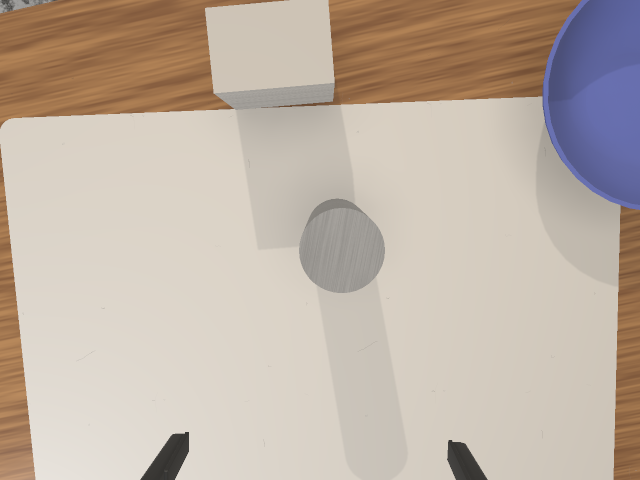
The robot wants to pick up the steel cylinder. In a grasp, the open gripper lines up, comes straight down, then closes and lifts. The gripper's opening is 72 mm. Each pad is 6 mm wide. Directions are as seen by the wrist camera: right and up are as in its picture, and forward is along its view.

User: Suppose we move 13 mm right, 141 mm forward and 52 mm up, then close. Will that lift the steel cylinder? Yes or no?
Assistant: Yes

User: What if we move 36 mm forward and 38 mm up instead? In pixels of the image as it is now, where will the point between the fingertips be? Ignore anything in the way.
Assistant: (318, 295)

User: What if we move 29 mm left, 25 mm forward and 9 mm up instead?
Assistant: (228, 388)

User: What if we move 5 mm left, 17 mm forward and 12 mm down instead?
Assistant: (300, 464)

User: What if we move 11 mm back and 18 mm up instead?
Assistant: (317, 390)
